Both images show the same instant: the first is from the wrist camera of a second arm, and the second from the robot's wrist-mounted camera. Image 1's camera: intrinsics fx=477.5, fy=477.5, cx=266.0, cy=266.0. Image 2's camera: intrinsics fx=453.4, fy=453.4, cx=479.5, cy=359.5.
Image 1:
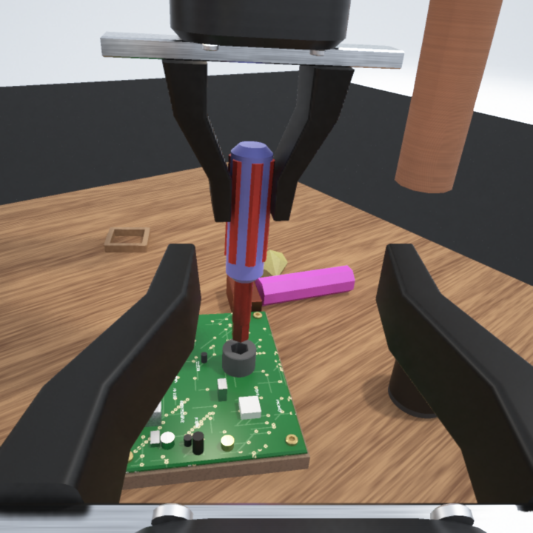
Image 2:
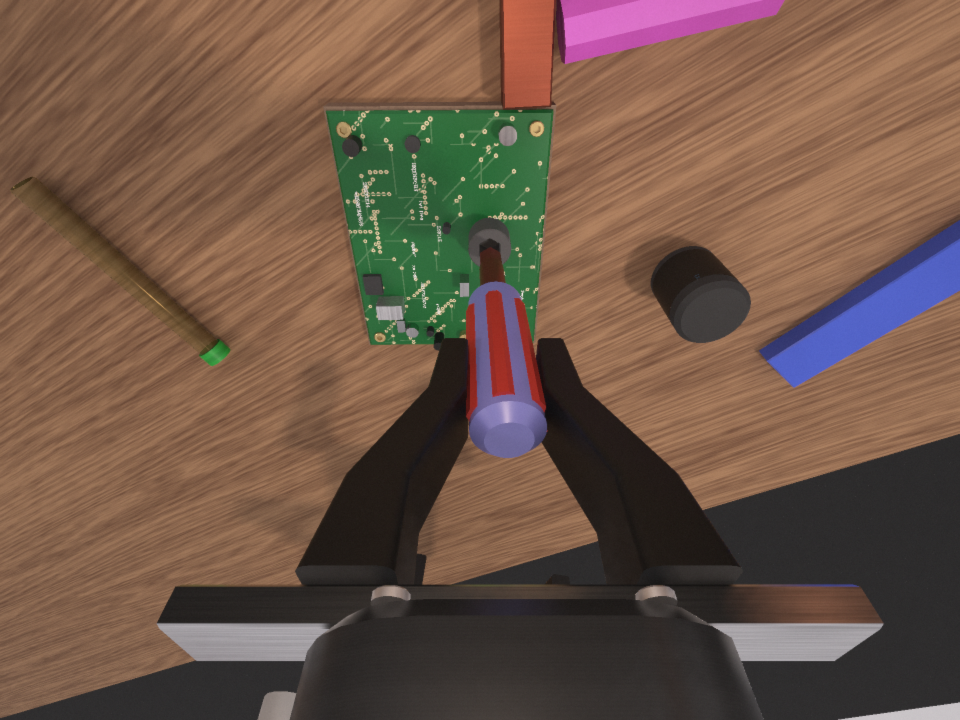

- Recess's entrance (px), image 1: (239, 348)
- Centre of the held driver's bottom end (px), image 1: (240, 337)
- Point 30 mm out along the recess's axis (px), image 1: (242, 295)
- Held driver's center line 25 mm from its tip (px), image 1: (243, 292)
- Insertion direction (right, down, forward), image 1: [-0.07, 0.86, 0.50]
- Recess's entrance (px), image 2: (489, 249)
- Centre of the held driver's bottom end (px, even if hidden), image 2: (490, 257)
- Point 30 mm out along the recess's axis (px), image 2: (492, 289)
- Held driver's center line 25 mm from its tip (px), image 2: (493, 289)
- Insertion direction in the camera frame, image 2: [-0.01, -0.62, 0.78]
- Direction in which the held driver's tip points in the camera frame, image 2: [-0.02, -0.59, 0.80]
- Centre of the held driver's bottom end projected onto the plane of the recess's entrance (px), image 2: (489, 250)
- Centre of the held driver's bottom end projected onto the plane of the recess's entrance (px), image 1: (239, 348)

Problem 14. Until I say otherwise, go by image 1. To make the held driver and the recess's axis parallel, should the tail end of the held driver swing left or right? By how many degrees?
Left, 1 deg

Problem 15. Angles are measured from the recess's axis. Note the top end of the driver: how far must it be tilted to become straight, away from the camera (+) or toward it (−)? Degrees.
-2°

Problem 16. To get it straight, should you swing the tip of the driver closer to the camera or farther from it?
farther

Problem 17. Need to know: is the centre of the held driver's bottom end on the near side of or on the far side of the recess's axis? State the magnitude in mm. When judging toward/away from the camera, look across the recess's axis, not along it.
0 mm

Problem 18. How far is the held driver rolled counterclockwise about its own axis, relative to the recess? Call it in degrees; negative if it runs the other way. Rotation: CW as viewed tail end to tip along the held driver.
0

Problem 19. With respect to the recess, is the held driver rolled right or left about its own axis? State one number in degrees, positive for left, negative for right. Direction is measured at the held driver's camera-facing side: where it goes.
0

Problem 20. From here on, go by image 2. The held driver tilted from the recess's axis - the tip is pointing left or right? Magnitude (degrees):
Left, 1 deg

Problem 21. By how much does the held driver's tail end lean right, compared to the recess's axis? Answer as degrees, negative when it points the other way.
1
